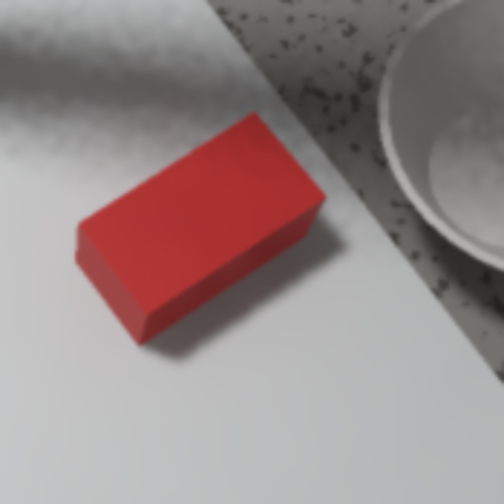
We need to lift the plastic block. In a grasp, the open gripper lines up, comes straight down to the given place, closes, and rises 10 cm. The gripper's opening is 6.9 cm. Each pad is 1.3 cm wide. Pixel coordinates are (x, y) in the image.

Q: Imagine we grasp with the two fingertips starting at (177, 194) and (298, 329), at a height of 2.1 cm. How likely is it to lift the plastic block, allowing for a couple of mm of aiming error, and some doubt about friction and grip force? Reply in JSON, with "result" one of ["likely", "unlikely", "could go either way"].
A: {"result": "unlikely"}
